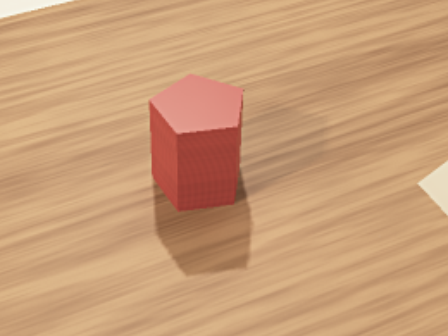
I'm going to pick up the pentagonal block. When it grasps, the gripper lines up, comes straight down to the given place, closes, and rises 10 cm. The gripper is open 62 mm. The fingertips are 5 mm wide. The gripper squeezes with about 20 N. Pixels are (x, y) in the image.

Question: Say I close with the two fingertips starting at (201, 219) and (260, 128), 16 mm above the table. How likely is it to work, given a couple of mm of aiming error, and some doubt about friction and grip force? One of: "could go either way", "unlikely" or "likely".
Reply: could go either way
